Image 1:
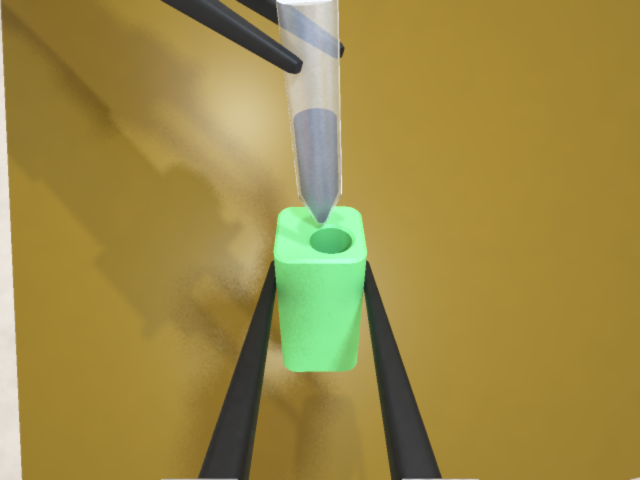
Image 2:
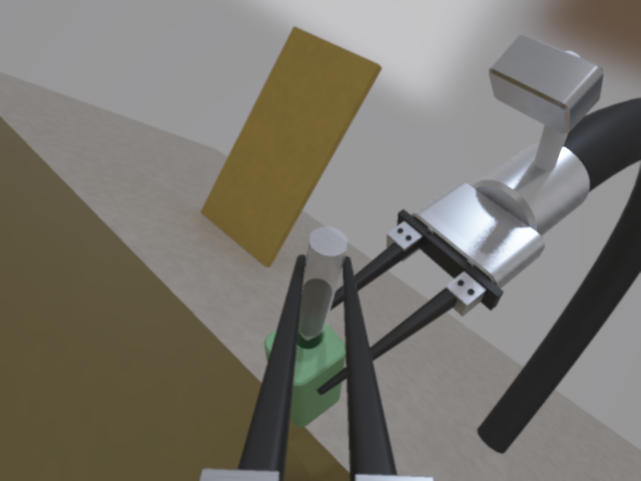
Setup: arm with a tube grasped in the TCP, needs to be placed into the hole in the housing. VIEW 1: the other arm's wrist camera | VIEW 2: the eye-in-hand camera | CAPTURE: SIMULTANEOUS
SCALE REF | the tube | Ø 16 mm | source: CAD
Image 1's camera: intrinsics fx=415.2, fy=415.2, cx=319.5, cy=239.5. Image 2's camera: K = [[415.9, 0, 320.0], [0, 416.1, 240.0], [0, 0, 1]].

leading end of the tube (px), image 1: [321, 221]
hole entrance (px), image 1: [330, 238]
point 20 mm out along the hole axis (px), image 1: [331, 193]
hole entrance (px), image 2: [307, 334]
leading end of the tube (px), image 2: [307, 336]
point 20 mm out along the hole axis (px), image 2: [307, 315]
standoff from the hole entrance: 6 mm
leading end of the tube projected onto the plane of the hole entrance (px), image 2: [307, 341]
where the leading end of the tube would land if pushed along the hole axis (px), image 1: [321, 233]
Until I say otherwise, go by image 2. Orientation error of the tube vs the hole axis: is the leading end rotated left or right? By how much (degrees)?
left, 7°
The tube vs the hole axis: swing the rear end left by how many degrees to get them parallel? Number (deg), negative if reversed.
+7
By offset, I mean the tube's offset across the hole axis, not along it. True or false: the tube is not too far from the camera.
True
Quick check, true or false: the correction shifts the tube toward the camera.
False
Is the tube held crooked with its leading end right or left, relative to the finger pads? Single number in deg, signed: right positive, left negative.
-7
